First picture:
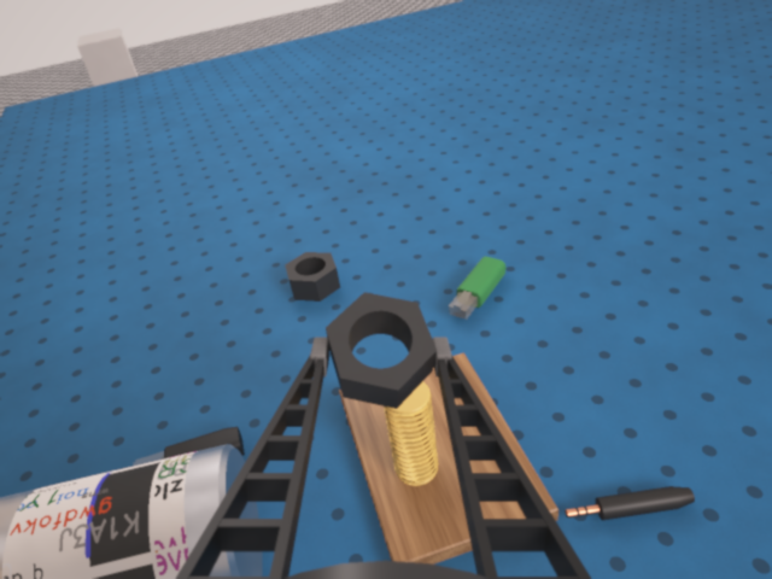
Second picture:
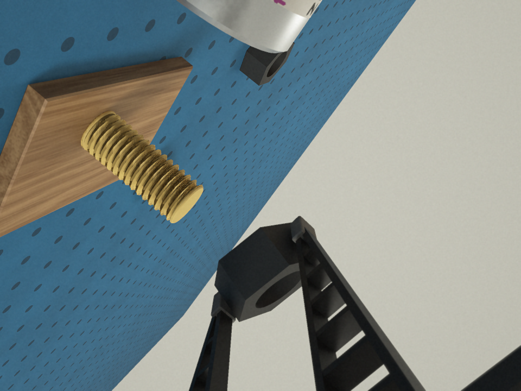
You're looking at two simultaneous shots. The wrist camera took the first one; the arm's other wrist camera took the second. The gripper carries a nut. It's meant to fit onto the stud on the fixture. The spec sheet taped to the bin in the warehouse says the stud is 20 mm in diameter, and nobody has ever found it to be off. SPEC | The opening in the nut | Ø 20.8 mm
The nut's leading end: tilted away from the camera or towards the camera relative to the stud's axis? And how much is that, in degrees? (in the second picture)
18.0° away
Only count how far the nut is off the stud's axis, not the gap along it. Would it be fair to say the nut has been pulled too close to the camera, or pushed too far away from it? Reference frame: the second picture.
pulled
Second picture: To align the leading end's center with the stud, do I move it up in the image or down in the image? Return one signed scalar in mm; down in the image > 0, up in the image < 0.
2.0
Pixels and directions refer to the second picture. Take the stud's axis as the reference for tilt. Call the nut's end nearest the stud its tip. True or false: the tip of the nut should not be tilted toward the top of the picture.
True
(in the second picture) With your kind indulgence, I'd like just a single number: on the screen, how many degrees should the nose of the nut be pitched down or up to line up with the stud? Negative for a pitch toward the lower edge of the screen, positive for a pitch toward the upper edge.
-12.8°
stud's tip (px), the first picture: (406, 393)
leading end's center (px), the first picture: (380, 360)
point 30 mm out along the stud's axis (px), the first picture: (398, 338)
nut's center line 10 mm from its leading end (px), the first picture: (380, 348)
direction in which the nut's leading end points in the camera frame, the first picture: [0.00, 0.54, 0.84]
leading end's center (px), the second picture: (252, 253)
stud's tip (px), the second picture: (188, 205)
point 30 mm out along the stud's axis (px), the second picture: (245, 254)
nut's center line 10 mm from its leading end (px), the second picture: (268, 274)
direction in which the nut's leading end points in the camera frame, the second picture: [-0.56, -0.72, 0.40]
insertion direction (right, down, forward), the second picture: [-0.77, -0.64, 0.09]
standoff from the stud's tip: 32.5 mm
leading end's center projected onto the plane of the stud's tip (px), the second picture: (186, 196)
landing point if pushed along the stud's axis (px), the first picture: (390, 421)
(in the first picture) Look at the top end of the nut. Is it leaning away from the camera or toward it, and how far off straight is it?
Toward the camera, 21.5 degrees
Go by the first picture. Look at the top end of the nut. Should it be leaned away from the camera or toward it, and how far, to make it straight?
Away from the camera, 21.5 degrees
